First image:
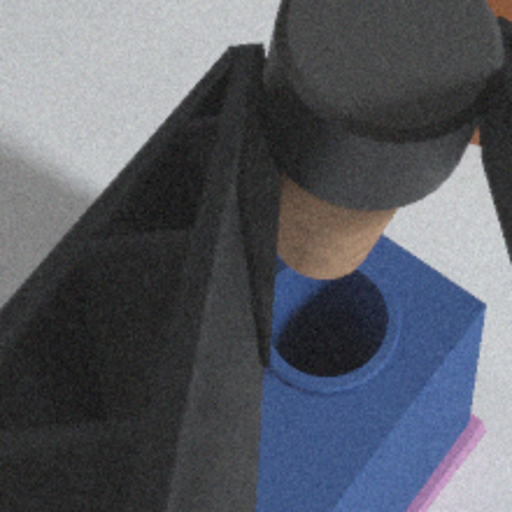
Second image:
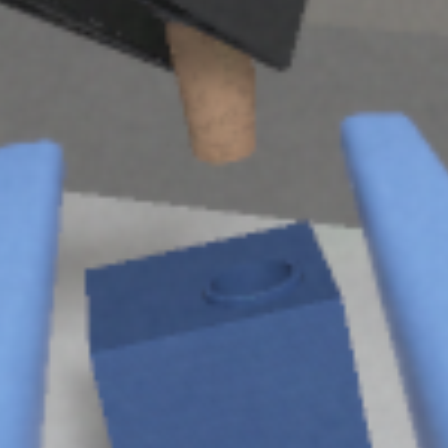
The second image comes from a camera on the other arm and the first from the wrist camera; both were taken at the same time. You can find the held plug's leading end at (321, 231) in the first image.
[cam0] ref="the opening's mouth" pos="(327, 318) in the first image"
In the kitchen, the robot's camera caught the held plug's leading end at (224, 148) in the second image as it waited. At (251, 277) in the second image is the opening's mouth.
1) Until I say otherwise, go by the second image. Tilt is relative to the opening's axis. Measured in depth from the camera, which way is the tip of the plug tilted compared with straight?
Away from the camera
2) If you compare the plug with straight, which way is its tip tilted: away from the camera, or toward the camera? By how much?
Away from the camera, 9 degrees
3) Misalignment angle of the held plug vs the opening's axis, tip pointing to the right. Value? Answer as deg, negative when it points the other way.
-4
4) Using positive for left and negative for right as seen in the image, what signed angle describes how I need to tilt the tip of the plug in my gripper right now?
-4°
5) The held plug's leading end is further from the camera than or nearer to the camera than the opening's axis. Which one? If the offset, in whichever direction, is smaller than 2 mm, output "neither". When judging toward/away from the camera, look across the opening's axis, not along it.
neither
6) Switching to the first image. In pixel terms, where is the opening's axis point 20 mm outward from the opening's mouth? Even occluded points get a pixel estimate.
(322, 251)
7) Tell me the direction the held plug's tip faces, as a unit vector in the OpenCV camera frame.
[-0.17, 0.53, 0.83]
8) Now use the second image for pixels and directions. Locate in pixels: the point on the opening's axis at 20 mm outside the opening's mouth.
(230, 175)
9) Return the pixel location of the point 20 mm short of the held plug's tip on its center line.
(212, 47)
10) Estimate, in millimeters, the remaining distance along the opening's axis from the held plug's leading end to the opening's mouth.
25.3 mm
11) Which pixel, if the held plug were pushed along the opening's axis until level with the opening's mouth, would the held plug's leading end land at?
(251, 277)
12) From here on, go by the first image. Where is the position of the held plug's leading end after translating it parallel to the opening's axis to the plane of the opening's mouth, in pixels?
(328, 319)
